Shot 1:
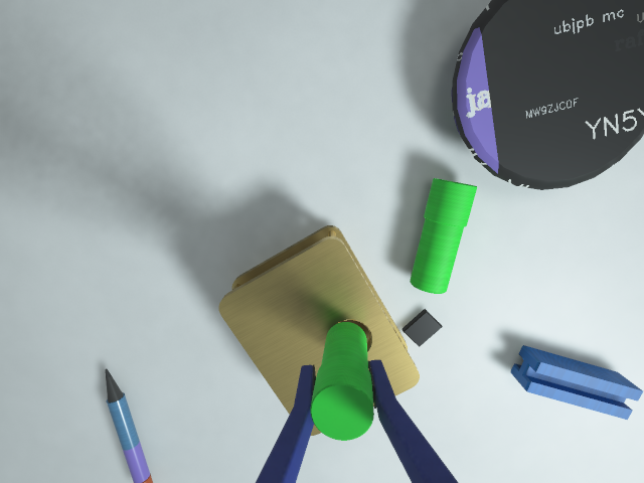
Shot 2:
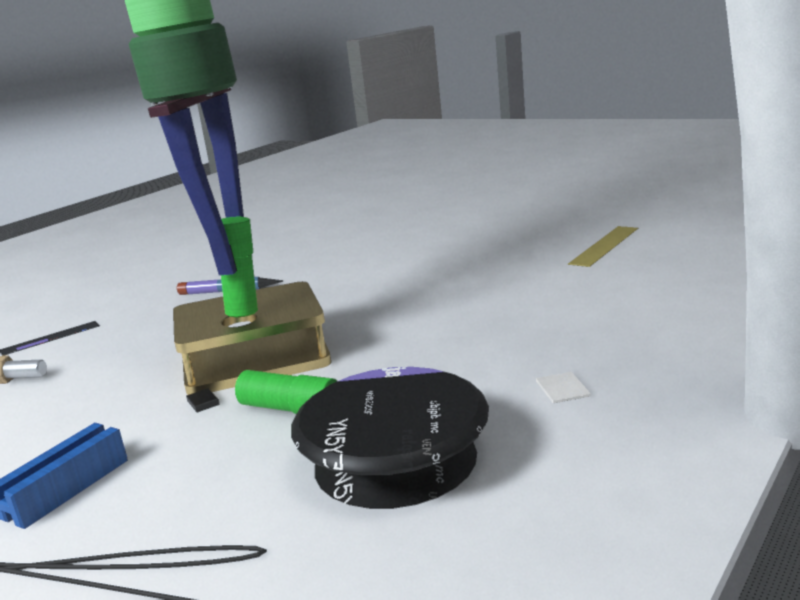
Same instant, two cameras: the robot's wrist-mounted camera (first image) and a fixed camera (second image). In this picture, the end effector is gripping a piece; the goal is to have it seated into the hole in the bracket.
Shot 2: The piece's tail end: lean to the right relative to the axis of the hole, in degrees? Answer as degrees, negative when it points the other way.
4.6
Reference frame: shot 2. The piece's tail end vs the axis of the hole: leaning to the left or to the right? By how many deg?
right, 4.6°
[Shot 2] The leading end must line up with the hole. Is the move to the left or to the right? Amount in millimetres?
left, 2.9 mm
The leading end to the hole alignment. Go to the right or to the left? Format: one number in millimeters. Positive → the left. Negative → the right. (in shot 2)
2.9
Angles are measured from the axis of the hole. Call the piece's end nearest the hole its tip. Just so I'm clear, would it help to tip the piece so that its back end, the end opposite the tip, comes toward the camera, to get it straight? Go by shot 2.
Yes
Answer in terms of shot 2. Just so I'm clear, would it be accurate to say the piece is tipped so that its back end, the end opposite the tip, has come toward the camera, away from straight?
No
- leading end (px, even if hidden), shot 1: x=346, y=340
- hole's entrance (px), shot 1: x=350, y=340
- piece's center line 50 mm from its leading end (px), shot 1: x=343, y=389
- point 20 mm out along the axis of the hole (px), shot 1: x=352, y=358
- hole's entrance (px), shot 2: x=238, y=319
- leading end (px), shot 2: x=241, y=312
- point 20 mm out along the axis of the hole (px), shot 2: x=233, y=293
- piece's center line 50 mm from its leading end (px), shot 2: x=234, y=243
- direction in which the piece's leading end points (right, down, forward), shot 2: [0.05, 0.95, 0.29]
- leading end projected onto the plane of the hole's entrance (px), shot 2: x=242, y=318
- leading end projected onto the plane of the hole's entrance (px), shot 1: x=345, y=336
